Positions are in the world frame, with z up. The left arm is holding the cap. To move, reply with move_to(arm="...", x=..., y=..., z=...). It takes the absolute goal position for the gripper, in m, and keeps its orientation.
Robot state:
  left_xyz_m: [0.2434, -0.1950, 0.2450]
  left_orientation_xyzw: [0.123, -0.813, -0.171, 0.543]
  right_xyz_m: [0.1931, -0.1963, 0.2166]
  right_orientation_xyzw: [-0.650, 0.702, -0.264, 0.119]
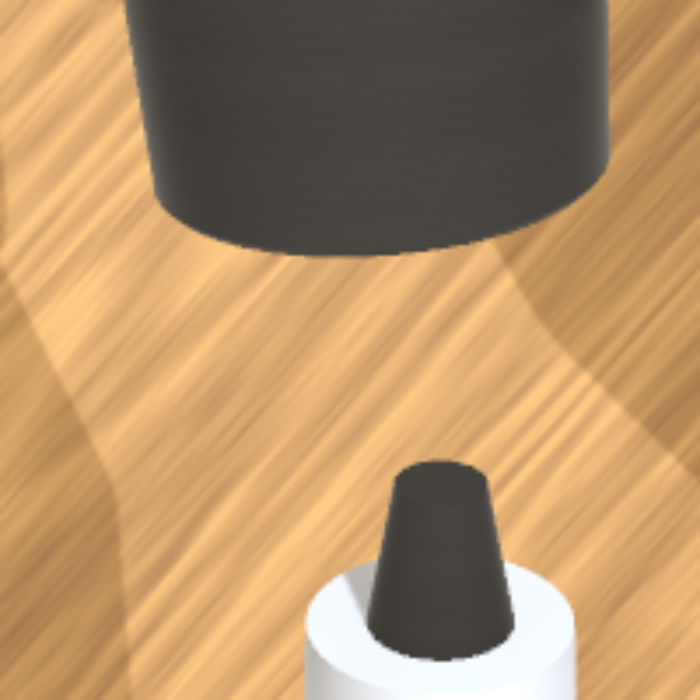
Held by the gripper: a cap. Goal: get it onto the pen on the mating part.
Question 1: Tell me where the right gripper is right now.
[0.1931, -0.1963, 0.2166]
